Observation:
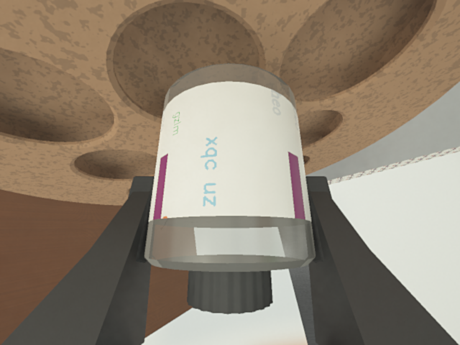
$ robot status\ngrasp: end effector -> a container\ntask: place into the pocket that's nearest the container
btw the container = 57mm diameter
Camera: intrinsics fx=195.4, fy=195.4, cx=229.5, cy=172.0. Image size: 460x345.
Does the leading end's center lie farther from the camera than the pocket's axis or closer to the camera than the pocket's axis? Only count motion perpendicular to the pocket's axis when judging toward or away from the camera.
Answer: Farther
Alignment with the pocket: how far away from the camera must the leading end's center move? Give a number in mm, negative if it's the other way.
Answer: -9
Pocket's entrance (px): (193,85)
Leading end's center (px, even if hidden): (229,112)
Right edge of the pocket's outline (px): (260,73)
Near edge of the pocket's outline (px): (170,7)
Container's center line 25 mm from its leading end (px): (229,163)
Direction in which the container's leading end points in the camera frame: [0.00, -0.95, 0.32]
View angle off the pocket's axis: 45°
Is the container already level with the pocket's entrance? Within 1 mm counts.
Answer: No
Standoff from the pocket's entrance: 10 mm
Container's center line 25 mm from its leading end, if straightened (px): (240,162)
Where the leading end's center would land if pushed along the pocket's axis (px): (226,94)
